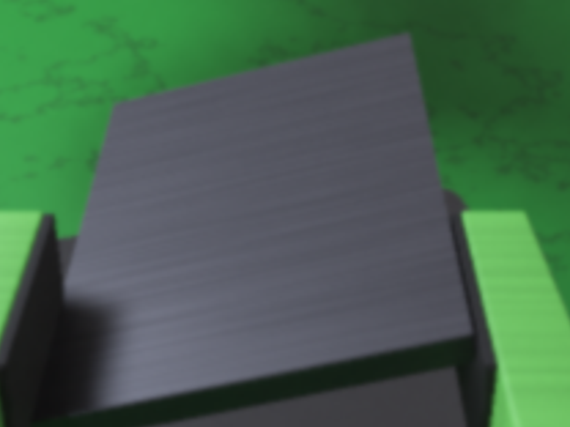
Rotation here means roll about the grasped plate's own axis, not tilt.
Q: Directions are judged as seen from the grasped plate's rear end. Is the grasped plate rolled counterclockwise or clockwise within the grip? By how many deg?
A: 15° counterclockwise
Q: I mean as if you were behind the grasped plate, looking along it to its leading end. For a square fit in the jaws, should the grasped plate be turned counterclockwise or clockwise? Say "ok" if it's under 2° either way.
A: clockwise
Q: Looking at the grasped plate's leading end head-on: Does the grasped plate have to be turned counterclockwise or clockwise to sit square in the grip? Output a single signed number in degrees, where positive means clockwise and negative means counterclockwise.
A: -15
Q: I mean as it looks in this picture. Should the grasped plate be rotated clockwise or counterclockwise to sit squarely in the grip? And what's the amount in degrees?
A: 15° clockwise
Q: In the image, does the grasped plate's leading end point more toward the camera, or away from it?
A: away
